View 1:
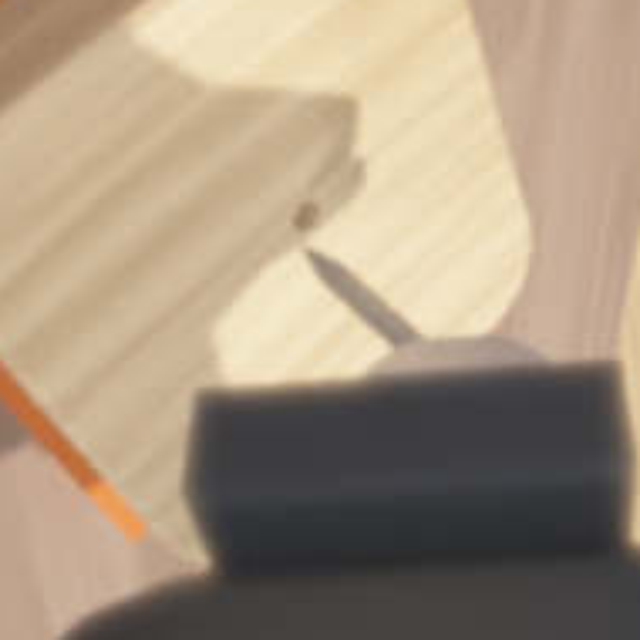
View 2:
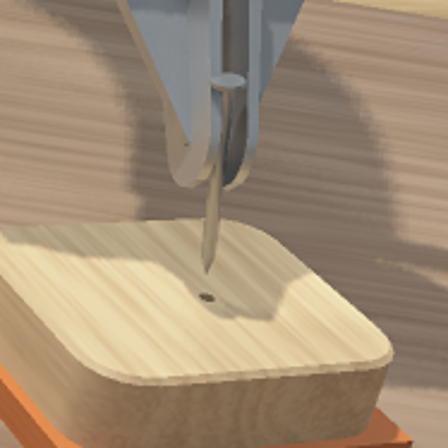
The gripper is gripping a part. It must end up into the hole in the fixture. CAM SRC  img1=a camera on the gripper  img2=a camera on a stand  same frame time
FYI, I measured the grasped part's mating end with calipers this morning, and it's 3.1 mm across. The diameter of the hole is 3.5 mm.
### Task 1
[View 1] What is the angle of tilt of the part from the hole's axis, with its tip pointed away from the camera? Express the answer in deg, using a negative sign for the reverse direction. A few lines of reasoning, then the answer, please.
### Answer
Tip at [303, 247]
10 mm back along its center line: [365, 303]
If it were straight, that would be at [363, 291]
The difference has a component of 9.0 px away from the camera
At about 6.29 px/mm, that's 9.0 / 6.29 = 1.4 mm
Its tail end leans asin(1.4 / 10) = 8° that way, so its tip points towards the camera
Answer: -8
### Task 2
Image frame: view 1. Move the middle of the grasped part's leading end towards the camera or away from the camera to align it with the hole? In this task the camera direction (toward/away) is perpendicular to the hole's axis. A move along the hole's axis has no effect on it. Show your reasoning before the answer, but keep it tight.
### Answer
View 1: tip at [303, 247], hole at [306, 216]
View 2: tip at [206, 273], hole at [207, 297]
Let g be the gap along the axis, d the offset away from view 1's camera, and s the offset downward in view 1
s ≈ 2.9 mm
In view 1 it looks 1.5 mm out along the axis: 0.73 g + 0.68 d - 0.01 s = 1.5
In view 2 it looks 4.7 mm out along the axis: 0.9 g - 0.38 d + 0.22 s = 4.7
Solving: g = 3.8 mm, d = -1.8 mm
Answer: Away
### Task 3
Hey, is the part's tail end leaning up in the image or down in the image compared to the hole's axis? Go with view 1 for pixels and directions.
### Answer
Down
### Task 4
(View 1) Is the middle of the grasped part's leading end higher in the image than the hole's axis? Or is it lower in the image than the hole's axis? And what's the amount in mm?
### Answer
Lower, 2.9 mm
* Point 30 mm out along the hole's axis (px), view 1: [503, 353]
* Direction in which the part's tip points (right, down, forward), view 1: [-0.69, -0.63, 0.34]
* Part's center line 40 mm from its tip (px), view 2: [226, 96]
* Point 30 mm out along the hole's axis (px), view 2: [246, 166]
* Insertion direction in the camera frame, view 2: [-0.14, 0.86, 0.48]
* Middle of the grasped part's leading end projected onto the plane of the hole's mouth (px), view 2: [201, 289]
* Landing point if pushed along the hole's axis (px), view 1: [281, 231]
